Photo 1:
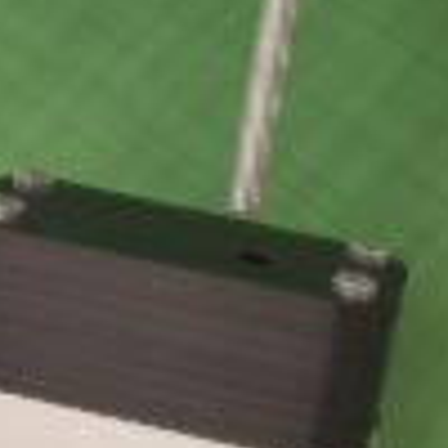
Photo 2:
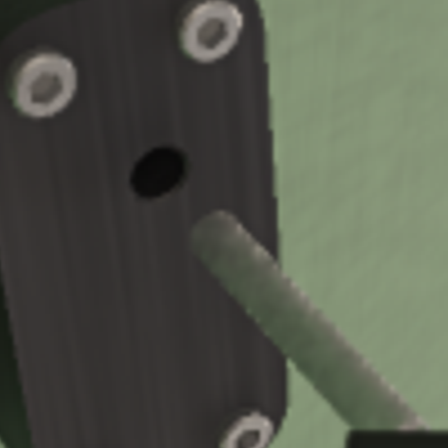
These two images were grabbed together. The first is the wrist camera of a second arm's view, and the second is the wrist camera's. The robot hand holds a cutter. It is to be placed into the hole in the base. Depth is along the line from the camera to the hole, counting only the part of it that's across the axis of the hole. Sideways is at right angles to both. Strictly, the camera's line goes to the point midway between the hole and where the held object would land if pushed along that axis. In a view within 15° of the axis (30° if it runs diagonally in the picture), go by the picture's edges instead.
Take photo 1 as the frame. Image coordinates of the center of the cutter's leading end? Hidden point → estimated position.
[242, 210]
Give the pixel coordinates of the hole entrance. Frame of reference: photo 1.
[257, 257]
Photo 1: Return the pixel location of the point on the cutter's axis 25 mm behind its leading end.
[280, 7]
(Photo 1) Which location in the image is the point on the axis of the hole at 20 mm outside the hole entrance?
[286, 99]
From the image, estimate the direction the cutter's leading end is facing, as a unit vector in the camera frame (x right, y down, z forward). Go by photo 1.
[-0.16, 0.91, 0.37]
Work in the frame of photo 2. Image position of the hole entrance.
[159, 175]
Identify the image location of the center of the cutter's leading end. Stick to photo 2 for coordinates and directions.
[210, 231]
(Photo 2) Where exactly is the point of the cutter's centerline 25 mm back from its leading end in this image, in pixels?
[370, 406]
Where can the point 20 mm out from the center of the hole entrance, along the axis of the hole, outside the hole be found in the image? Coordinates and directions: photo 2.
[278, 306]
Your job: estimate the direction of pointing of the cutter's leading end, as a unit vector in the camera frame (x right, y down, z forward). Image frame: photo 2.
[-0.53, -0.55, 0.64]
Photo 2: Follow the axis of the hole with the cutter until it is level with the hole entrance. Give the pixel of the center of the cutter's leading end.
[177, 195]
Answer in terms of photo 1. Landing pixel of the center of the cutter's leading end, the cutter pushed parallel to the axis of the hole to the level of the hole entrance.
[234, 255]
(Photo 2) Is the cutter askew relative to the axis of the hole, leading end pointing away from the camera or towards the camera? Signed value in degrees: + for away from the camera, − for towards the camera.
0.0
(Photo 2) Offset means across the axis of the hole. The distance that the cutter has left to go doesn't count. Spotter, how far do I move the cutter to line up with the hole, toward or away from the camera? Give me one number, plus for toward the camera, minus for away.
+3.0 mm
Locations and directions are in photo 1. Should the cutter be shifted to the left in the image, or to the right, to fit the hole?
It should be shifted to the right.
